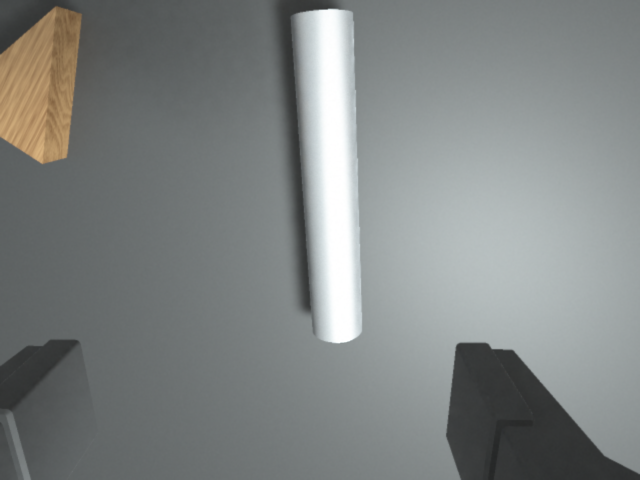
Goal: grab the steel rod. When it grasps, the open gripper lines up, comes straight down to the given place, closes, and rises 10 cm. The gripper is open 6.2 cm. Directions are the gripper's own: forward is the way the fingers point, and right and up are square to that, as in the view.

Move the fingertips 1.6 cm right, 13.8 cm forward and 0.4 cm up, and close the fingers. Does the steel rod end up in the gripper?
Yes

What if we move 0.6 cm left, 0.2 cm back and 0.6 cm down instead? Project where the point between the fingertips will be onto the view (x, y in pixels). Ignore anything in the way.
(235, 424)

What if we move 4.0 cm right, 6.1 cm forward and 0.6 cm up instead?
(428, 242)
